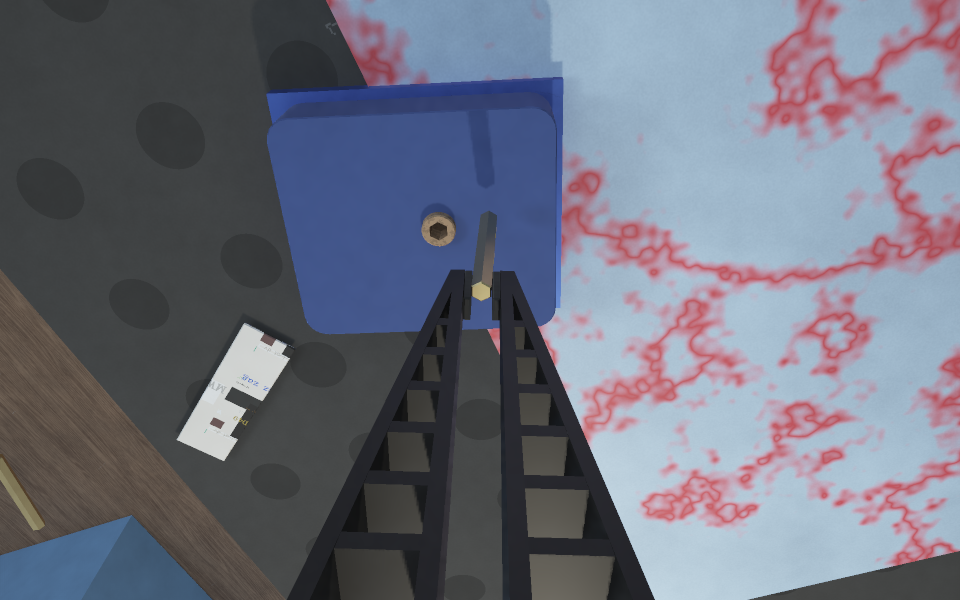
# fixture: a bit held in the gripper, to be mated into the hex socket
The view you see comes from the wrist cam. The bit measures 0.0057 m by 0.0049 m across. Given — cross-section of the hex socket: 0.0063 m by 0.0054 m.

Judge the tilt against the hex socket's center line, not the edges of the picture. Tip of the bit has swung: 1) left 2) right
2
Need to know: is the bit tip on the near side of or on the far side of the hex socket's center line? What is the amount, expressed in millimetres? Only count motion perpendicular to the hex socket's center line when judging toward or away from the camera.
7.8 mm to the near side
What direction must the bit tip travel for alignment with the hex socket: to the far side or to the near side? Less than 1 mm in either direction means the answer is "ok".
Far side
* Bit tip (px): [488, 218]
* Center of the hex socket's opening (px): [438, 231]
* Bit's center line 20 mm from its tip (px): [485, 248]
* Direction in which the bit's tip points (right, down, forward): [0.05, -0.52, 0.86]
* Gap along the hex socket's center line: 4.6 mm
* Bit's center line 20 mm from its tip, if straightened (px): [488, 248]
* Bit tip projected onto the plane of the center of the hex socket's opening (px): [488, 212]
